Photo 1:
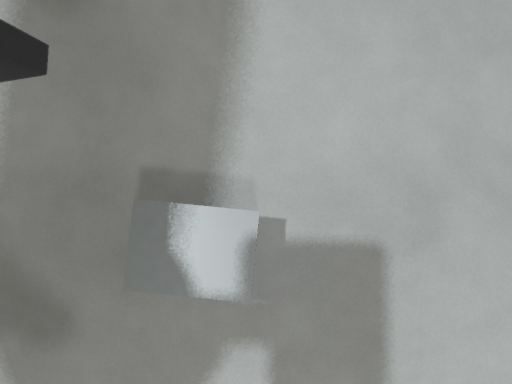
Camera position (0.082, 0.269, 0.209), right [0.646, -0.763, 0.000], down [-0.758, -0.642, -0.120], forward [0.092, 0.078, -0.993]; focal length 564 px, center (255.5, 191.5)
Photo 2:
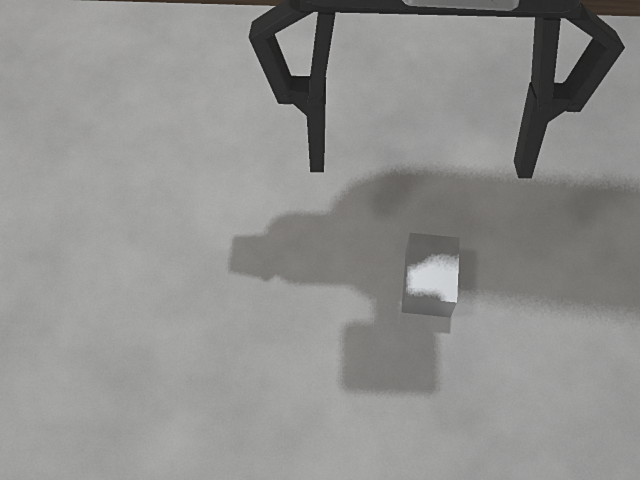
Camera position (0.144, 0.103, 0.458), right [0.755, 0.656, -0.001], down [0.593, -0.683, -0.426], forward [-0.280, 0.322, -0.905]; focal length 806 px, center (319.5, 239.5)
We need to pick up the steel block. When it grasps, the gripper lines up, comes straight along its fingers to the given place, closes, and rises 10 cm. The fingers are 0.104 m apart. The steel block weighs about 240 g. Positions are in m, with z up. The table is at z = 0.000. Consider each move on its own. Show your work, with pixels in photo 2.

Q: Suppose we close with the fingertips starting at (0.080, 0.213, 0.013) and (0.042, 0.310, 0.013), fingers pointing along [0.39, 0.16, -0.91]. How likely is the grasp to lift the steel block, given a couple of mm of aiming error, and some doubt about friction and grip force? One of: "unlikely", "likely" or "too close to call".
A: Open fingertips: (362, 376) and (414, 221)
Their height above the table: 0.013 m
Way in: clear.
The fingers overlap it by 0.012 m from their tips.
They only catch its edge, so the first finger pushes it aside.
Answer: unlikely

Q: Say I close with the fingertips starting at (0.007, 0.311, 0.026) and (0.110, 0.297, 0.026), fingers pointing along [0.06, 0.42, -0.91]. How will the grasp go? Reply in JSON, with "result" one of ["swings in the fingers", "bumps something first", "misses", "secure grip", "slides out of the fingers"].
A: Open fingertips: (373, 177) and (496, 296)
Their height above the table: 0.026 m
Way in: clear.
The fingers overlap it by 0.003 m from their tips.
They meet a corner or a slope.
That's too steep for friction to hold.
Answer: {"result": "slides out of the fingers"}

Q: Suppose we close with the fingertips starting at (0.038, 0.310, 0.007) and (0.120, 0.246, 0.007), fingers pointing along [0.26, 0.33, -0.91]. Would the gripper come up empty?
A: Open fingertips: (408, 222) and (452, 382)
Their height above the table: 0.007 m
Way in: clear.
The fingers overlap it by 0.024 m from their tips.
Width at the pads: 0.043 m
Once gripped, the pads press on it about 5° from head-on.
Weight: about 240 g
Center of mass: (430, 275)
The pads can hold that.
Answer: No.

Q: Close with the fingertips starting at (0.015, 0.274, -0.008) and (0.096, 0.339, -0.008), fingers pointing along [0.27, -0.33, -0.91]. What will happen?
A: Open fingertips: (342, 249) and (507, 254)
Their height above the table: -0.008 m
Way in: a finger hits the table at (342, 226).
Answer: A finger hits the table on the way in.

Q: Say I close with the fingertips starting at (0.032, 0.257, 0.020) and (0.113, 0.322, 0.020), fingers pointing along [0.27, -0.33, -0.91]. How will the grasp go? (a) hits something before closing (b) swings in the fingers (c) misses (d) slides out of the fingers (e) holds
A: Open fingertips: (347, 266) and (523, 272)
Their height above the table: 0.020 m
Way in: clear.
The fingers overlap it by 0.010 m from their tips.
Width at the pads: 0.030 m
Once gripped, the pads press on it head-on.
Weight: about 240 g
Center of mass: (430, 275)
The pads can hold that.
Answer: e

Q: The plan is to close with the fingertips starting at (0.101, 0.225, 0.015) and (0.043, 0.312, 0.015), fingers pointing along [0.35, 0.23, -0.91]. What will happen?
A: Open fingertips: (405, 383) and (419, 219)
Their height above the table: 0.015 m
Way in: clear.
The fingers overlap it by 0.012 m from their tips.
Width at the pads: 0.041 m
Once gripped, the pads press on it head-on.
Weight: about 240 g
Center of mass: (430, 275)
The pads can hold that.
Answer: It's held firmly, and lifts cleanly.
